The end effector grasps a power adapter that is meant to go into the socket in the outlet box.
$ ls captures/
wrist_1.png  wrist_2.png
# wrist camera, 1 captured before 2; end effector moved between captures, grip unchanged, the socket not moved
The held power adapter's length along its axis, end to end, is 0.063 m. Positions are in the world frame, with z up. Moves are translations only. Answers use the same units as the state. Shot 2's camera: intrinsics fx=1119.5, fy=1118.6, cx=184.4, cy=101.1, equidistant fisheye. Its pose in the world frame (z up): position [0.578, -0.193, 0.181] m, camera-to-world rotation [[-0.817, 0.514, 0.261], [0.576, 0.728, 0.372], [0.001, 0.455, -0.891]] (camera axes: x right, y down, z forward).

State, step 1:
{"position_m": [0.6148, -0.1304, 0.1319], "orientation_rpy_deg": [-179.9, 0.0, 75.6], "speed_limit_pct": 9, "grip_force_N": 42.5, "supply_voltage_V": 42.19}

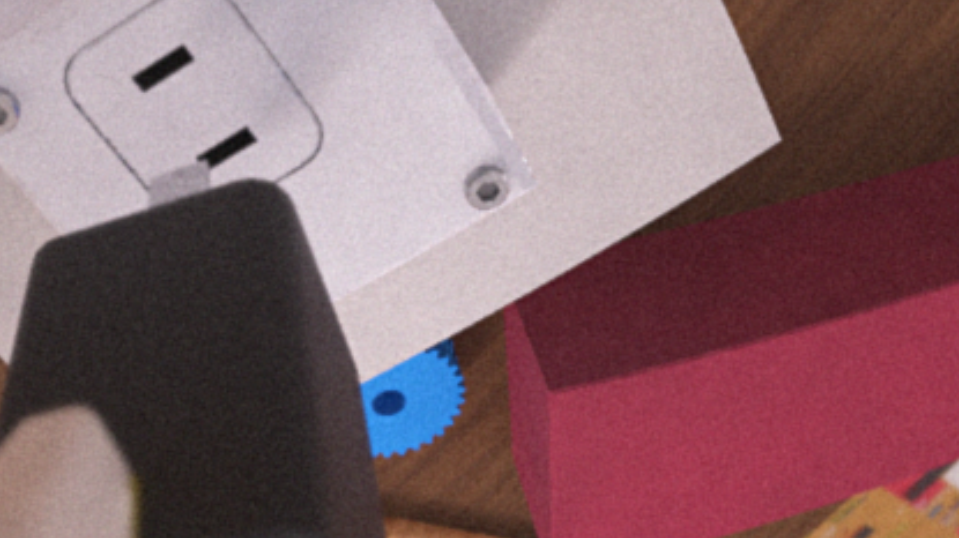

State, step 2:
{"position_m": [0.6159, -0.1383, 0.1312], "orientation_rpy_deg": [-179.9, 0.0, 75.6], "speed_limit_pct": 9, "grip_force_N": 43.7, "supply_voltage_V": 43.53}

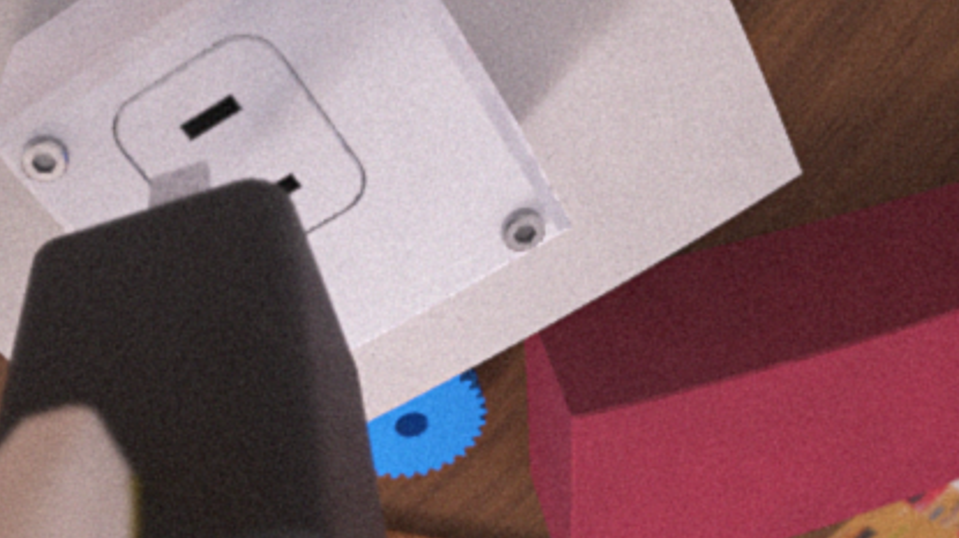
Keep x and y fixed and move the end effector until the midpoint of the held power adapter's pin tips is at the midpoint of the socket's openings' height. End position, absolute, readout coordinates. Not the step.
[0.6159, -0.1383, 0.1212]
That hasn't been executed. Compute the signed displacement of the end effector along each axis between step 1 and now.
[0.0011, -0.0079, -0.0007]
